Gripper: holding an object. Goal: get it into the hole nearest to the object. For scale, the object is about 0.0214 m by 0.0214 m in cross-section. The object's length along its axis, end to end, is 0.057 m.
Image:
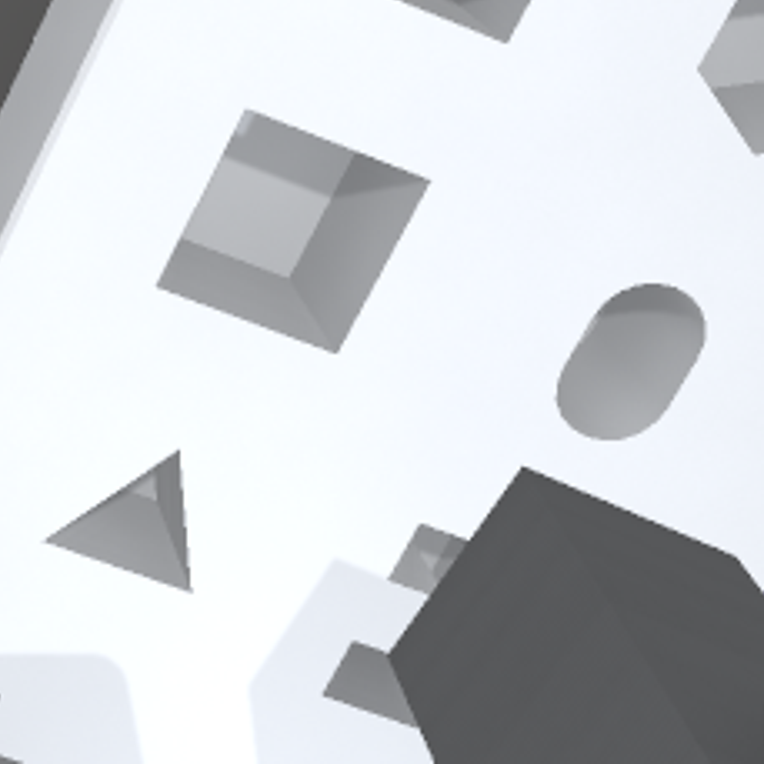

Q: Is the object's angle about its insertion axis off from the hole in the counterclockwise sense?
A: No.
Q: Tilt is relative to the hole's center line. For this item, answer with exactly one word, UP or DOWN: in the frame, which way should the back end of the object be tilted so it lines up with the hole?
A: UP
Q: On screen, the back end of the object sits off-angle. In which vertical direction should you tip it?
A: Up
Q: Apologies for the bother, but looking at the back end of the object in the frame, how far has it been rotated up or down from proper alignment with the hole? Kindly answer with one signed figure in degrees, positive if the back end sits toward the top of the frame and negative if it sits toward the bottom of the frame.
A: -4°
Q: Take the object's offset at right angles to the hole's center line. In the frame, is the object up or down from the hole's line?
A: It's up from the line in the frame.
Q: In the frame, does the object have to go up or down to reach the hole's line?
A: It has to go down in the frame.
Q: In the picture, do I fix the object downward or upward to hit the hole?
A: Fix it downward in the picture.
